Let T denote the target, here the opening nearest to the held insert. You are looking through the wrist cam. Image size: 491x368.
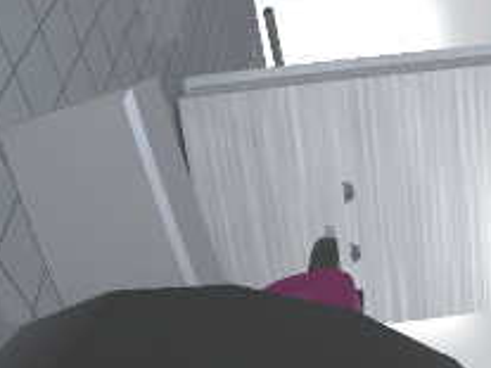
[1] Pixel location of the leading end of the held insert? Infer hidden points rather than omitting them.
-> [331, 234]

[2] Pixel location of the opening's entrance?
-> [348, 192]

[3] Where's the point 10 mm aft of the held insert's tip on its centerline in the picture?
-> [329, 252]

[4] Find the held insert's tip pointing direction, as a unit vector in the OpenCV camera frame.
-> [0.00, -0.22, 0.98]

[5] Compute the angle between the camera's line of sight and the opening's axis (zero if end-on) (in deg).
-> 19

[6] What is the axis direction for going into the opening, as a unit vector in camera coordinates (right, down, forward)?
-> [-0.04, -0.24, 0.97]

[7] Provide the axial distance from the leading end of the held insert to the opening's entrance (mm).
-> 26.6

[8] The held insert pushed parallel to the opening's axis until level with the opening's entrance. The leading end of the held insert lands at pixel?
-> [331, 194]

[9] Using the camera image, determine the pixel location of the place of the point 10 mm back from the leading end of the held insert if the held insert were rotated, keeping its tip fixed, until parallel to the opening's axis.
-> [330, 253]

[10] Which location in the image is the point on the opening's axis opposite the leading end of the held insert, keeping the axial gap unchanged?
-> [351, 232]

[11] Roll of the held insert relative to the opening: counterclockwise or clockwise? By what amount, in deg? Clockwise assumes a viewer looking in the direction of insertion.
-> Can't tell exactly from this view: somewhere between 24° clockwise and 7° counterclockwise. I'd look again from closer, or from another side.
